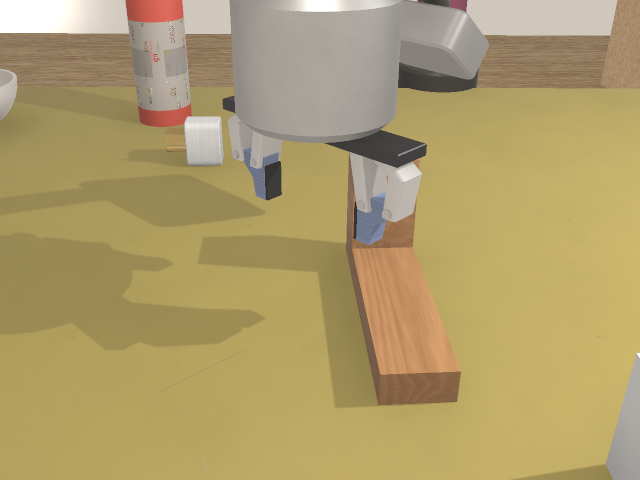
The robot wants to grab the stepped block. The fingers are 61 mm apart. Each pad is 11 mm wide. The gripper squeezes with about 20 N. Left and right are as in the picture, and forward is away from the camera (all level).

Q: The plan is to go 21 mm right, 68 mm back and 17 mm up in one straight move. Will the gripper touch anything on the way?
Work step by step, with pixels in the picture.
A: Path of the gripper's tip: [315, 215] to [365, 250]
Height above the table: 49 mm to 66 mm
Nothing is in the way.
Answer: No
